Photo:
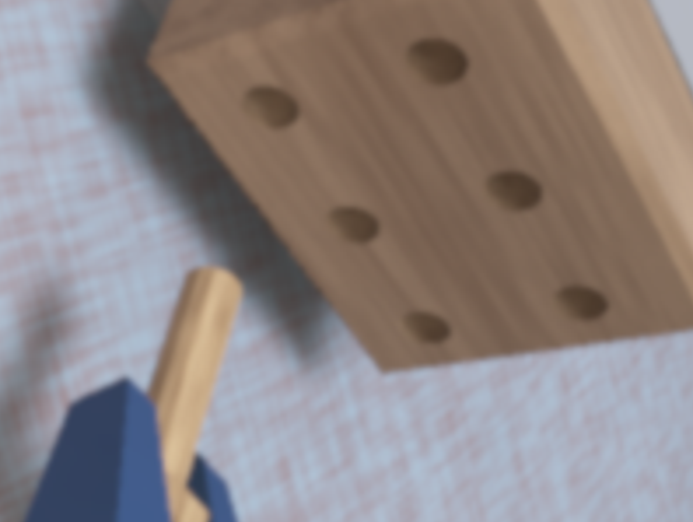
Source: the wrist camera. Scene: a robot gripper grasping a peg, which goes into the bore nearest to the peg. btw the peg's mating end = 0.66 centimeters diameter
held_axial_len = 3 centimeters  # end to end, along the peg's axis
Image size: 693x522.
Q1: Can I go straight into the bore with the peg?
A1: Yes. It's lined up and straight, so slide it straight in.
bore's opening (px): (270, 107)
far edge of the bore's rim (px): (264, 127)
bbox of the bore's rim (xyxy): [242, 86, 299, 128]
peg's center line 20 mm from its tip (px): (165, 437)
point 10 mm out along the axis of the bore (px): (251, 166)
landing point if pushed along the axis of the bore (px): (269, 107)
